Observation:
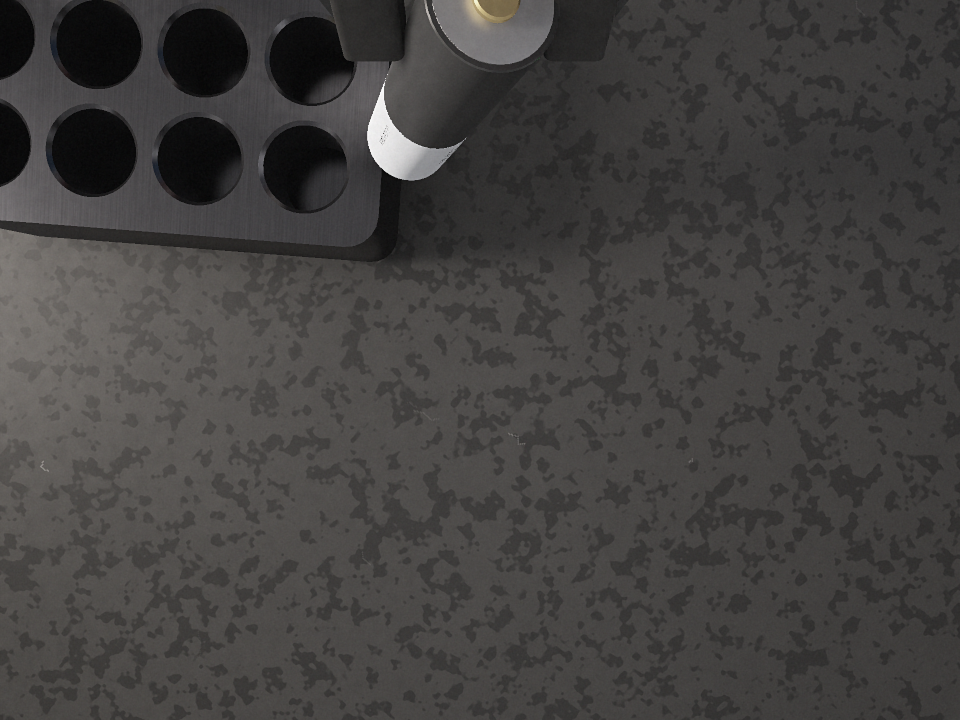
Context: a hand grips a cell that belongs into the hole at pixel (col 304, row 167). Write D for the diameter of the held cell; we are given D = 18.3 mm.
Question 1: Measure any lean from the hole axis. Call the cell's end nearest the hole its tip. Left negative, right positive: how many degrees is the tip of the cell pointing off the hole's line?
-15°

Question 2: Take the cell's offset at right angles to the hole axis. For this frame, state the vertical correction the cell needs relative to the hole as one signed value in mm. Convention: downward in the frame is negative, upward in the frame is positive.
-5.0 mm

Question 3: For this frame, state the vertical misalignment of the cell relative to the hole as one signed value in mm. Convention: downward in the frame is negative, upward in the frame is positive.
+5.0 mm

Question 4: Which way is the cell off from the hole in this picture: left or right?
right

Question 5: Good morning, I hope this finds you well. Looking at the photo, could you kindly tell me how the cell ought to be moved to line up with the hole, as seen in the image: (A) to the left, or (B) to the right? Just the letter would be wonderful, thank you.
A

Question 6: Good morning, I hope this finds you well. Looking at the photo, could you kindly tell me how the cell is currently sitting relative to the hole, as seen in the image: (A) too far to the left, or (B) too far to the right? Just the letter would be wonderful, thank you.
B
